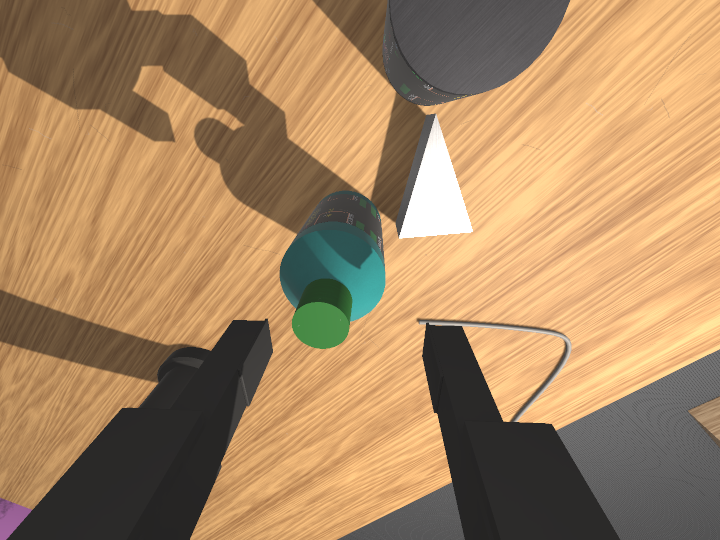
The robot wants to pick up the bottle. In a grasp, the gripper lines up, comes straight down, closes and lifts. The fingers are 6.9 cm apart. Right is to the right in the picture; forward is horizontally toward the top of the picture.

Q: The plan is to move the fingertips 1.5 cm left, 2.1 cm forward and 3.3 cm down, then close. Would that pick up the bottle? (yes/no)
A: no

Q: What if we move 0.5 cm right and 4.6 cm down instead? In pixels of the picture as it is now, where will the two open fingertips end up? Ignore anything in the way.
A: (302, 285) and (420, 288)

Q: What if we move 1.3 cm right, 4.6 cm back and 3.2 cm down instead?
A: (317, 360) and (429, 364)
